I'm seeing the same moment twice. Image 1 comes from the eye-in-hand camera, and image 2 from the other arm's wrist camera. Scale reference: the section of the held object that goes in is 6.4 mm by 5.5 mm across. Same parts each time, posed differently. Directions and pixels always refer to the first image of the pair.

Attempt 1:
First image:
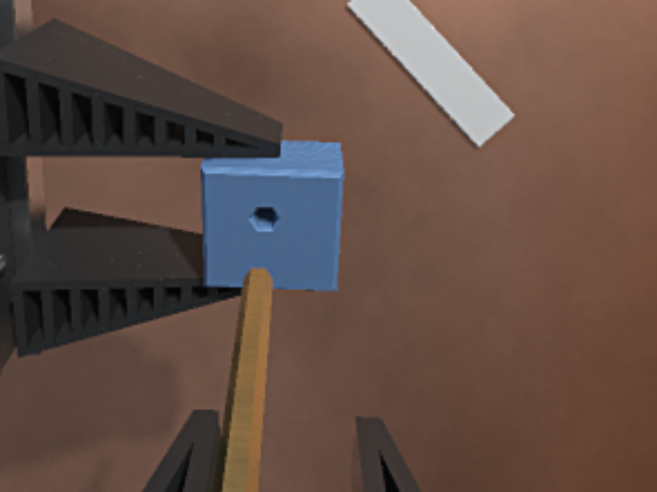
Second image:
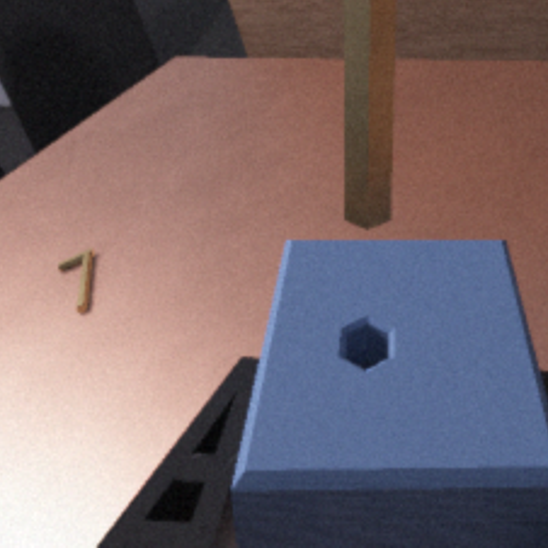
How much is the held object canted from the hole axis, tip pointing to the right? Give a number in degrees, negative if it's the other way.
0

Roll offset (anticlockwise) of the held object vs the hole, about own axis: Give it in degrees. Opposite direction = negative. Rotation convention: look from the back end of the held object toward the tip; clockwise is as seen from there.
0

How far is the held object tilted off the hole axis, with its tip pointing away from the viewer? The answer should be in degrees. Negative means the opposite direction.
0

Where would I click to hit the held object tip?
(258, 277)

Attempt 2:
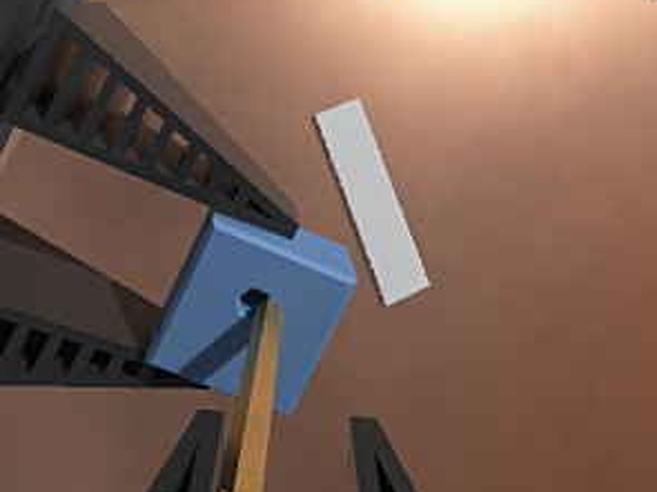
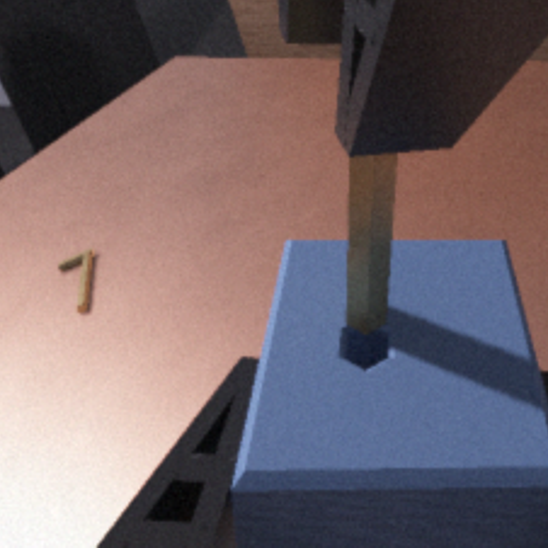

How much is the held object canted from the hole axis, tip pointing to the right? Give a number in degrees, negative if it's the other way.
7

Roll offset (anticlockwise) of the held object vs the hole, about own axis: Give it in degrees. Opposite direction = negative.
1

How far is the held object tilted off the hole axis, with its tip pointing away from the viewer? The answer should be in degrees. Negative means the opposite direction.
2

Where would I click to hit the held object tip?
(270, 311)

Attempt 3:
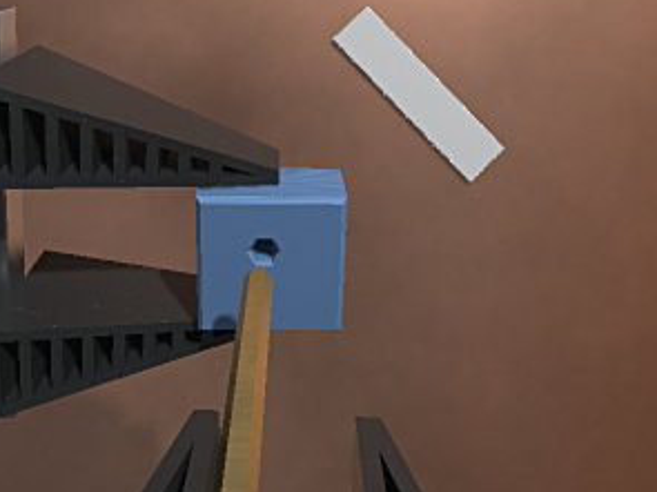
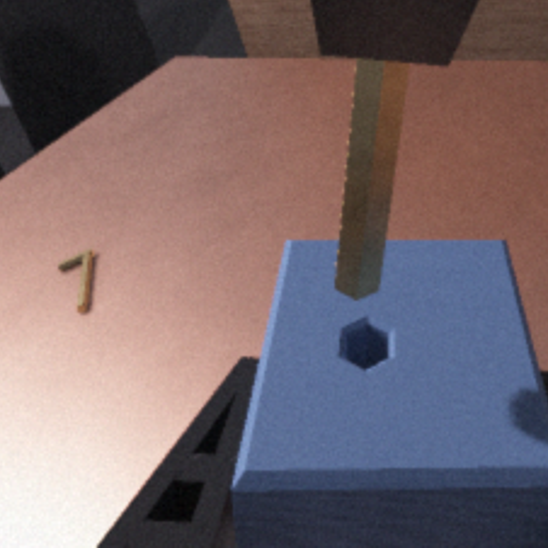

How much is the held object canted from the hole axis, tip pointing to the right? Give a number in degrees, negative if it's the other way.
2

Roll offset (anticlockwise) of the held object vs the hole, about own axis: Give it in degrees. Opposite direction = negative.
1

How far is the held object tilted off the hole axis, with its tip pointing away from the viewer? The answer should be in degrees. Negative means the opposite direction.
-5

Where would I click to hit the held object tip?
(258, 277)

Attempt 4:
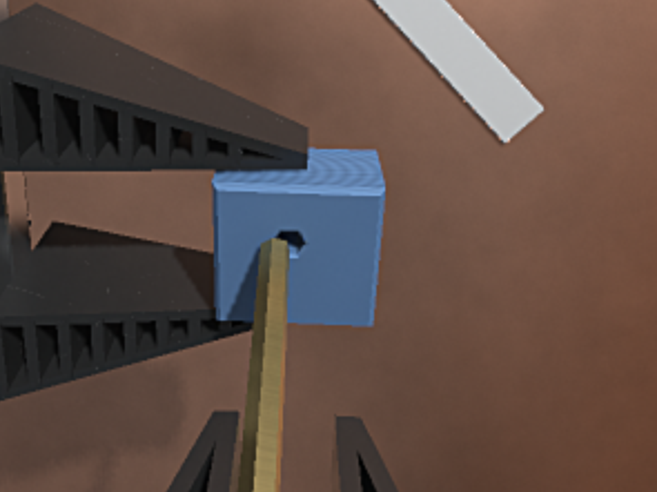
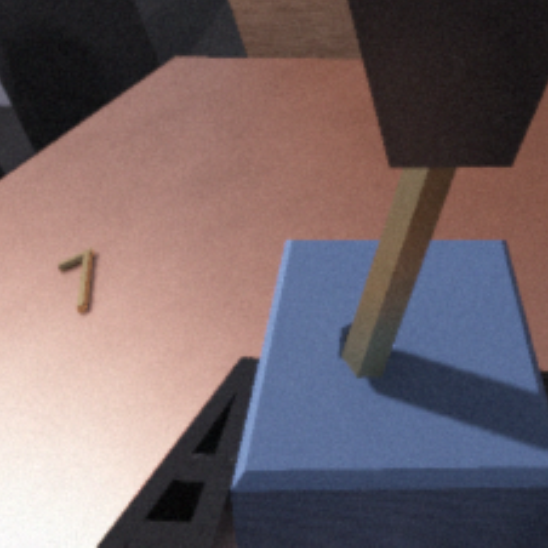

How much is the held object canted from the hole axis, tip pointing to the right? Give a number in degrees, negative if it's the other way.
0

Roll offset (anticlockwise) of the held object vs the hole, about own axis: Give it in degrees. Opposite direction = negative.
-18

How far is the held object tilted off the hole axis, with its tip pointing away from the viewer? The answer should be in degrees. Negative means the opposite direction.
-14

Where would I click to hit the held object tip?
(275, 245)

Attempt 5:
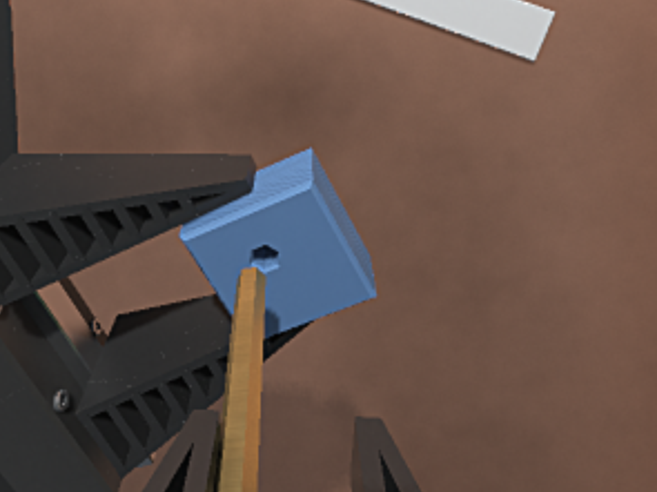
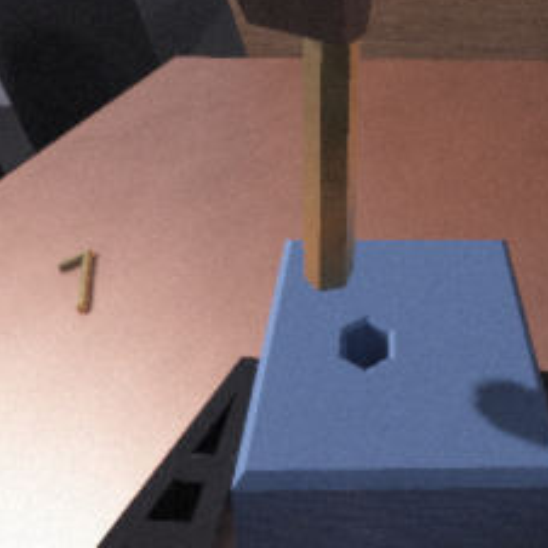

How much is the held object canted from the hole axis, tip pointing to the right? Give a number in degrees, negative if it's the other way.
-2

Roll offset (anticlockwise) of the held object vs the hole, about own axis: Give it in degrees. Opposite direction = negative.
-17

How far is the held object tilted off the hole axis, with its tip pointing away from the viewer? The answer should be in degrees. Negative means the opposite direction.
0

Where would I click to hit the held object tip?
(251, 277)
